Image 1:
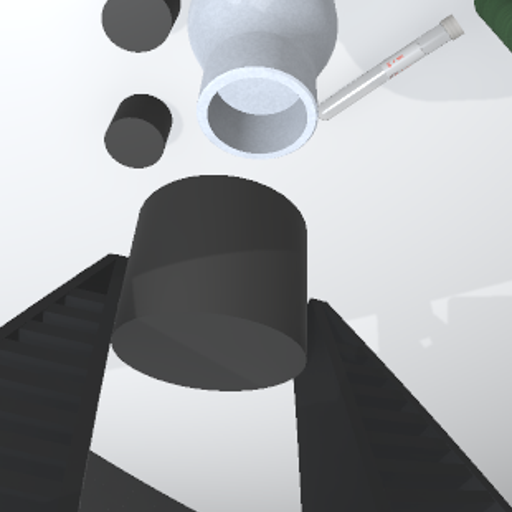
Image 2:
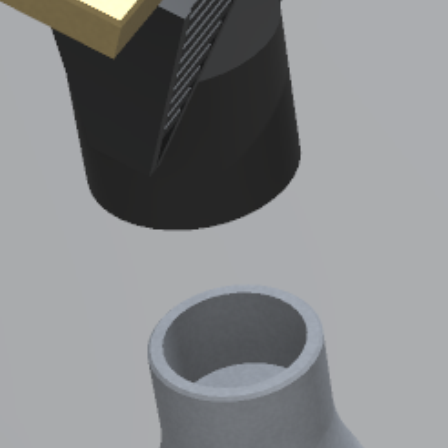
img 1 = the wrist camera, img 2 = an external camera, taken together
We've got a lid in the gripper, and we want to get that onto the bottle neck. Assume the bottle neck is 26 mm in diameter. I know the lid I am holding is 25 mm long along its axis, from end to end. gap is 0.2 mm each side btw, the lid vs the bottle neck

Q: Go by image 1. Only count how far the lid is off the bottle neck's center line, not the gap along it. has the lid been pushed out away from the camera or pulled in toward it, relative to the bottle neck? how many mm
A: pushed out away from the camera, 3 mm
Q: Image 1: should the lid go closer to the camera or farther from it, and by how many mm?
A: closer to the camera, 3 mm
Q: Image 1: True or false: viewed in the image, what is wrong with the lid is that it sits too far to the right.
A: False
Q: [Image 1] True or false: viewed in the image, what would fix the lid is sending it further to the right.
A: True
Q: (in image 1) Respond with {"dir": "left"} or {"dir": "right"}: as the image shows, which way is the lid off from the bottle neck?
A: {"dir": "left"}
